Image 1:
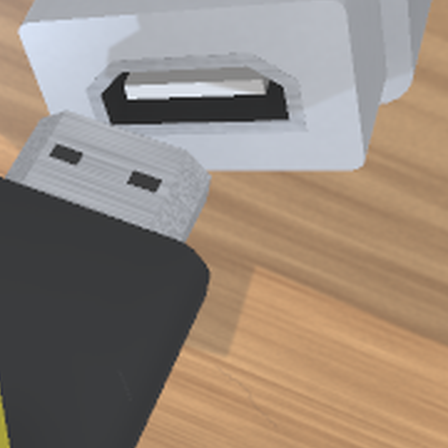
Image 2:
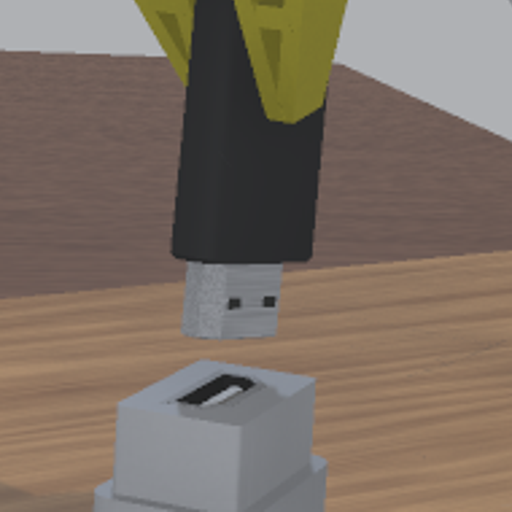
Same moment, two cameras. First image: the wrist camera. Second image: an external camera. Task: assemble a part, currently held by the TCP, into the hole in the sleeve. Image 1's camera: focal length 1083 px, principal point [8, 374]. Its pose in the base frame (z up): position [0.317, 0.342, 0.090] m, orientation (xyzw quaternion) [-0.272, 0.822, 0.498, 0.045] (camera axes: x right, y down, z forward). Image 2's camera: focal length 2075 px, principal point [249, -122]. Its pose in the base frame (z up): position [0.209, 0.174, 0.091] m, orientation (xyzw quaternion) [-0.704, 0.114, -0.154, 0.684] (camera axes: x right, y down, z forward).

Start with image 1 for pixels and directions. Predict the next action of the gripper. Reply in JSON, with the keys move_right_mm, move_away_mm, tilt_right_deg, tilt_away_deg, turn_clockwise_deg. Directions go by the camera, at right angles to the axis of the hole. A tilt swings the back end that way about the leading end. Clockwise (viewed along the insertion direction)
{"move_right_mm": 3.1, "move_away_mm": -1.8, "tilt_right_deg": 5, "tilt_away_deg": -3, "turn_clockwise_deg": -21}
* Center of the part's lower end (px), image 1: [125, 148]
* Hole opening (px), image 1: [189, 96]
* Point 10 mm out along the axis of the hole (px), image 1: [154, 187]
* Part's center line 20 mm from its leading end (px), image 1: [13, 350]
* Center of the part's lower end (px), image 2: [234, 335]
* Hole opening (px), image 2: [220, 390]
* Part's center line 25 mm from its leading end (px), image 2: [254, 125]
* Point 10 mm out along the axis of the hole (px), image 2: [225, 306]
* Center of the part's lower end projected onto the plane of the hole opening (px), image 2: [231, 384]
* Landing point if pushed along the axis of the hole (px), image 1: [146, 98]

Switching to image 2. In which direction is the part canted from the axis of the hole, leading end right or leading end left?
Left

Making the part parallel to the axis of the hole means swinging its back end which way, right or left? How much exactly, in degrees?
Left, 2°
